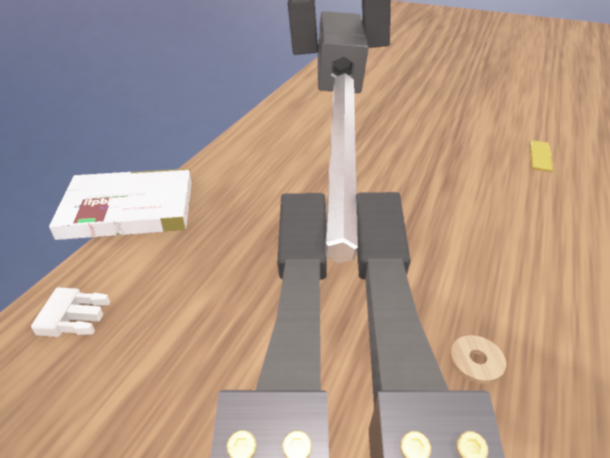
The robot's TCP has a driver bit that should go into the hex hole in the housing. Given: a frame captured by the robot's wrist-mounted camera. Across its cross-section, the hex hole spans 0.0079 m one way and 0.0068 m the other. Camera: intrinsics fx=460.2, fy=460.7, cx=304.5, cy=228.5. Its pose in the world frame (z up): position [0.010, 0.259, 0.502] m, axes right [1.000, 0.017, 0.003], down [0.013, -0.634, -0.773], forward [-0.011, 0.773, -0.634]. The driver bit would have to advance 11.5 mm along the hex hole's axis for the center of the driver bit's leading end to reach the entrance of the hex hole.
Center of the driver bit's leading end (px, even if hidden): (343, 83)
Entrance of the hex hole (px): (342, 69)
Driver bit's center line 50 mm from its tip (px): (342, 164)
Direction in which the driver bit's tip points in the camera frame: [0.07, -0.66, 0.75]
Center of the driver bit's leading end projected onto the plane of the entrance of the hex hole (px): (342, 69)

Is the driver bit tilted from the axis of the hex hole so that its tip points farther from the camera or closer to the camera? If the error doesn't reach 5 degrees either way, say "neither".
neither

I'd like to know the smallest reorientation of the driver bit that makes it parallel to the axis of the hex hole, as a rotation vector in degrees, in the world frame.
[0, 0, 3]

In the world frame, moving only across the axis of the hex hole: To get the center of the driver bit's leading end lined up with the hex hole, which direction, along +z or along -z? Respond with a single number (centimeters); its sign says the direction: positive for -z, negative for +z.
0.0

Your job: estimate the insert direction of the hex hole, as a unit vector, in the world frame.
[0.00, 1.00, 0.04]

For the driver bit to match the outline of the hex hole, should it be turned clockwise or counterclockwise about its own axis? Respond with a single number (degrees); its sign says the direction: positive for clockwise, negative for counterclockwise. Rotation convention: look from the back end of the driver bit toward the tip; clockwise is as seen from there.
-2

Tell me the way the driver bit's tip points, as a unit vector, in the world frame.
[0.05, 1.00, 0.03]

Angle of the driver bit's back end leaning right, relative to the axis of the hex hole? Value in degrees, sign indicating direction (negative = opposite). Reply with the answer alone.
-3

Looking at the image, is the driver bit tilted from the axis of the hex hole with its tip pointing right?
Yes
